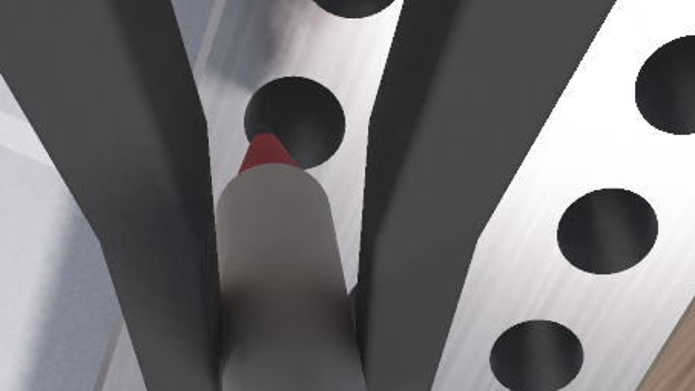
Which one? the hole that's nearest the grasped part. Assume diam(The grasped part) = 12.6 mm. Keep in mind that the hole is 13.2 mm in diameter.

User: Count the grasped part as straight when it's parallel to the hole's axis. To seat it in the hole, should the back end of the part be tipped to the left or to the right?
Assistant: left
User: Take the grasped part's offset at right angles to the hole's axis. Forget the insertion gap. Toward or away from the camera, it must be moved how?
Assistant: Away from the camera
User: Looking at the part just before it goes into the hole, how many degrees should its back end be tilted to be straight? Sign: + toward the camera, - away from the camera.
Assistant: -2.4°
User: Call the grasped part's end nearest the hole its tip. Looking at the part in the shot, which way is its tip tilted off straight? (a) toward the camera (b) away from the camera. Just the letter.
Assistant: b
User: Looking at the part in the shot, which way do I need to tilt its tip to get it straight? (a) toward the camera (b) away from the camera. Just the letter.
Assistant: a
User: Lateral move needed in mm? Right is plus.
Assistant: 4 mm
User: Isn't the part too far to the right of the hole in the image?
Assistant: No
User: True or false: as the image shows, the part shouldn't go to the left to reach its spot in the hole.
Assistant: True
